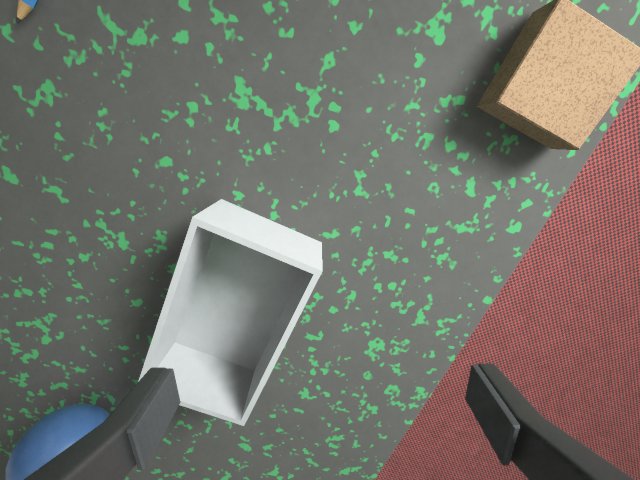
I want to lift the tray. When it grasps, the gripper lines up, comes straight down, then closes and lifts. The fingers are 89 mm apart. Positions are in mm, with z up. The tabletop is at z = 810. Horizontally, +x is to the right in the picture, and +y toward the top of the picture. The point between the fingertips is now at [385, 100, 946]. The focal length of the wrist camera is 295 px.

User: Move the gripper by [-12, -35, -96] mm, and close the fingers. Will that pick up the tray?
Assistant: Yes.

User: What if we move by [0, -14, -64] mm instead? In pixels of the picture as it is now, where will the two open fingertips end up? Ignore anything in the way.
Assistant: [236, 310] and [405, 308]

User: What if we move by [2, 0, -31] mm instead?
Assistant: [216, 325] and [435, 322]

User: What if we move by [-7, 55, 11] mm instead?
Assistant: [83, 222] and [501, 217]

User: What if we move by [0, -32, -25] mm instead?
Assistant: [216, 398] and [426, 395]
